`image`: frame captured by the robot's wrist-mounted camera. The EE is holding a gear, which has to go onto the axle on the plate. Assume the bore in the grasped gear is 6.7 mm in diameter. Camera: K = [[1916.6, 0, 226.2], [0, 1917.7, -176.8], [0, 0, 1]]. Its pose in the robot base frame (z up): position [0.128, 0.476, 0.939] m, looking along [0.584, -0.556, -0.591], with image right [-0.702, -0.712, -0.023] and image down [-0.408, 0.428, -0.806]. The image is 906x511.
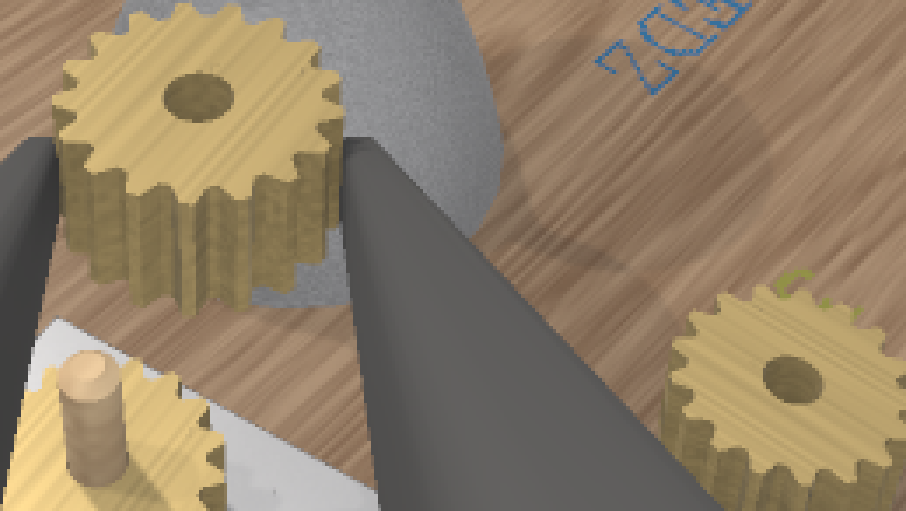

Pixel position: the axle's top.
(88, 365)
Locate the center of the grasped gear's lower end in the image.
(200, 207)
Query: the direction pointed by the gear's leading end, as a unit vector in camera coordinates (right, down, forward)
[0.00, 0.82, 0.57]
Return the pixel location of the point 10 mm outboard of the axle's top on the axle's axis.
(81, 300)
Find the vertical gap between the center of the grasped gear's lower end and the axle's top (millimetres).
18 mm
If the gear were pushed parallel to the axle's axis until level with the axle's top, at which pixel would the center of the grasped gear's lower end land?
(205, 326)
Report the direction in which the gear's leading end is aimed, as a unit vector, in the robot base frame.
[0.00, 0.03, -1.00]
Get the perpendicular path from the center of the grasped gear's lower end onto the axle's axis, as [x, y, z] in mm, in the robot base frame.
[4.9, 11.7, 0.0]
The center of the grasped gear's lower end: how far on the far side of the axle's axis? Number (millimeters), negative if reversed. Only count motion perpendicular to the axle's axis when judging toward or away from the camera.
+4
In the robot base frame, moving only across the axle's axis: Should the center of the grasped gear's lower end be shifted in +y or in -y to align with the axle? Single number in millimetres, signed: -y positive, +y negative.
-12
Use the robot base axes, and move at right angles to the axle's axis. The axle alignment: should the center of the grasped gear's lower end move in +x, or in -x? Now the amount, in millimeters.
+x, 5 mm
